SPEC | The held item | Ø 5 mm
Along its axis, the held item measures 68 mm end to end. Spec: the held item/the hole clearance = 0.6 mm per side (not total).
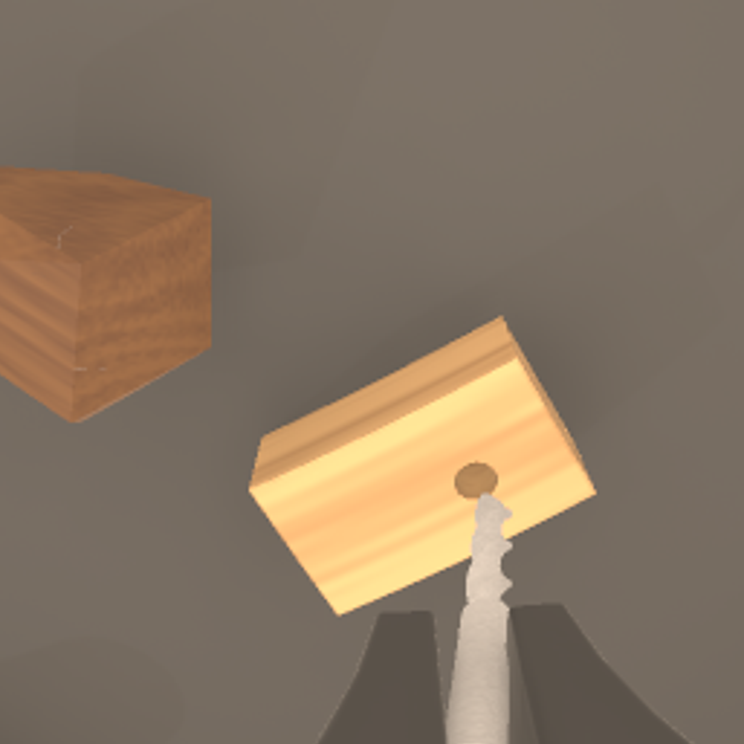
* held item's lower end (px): (494, 506)
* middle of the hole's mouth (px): (476, 481)
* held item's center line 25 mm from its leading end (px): (489, 572)
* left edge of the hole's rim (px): (454, 485)
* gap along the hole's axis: 7.8 mm
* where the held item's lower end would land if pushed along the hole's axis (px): (488, 481)
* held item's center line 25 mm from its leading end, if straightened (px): (517, 608)

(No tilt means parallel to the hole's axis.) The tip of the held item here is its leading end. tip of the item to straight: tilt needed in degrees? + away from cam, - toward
-13°

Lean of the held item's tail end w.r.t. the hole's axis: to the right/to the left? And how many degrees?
5° left
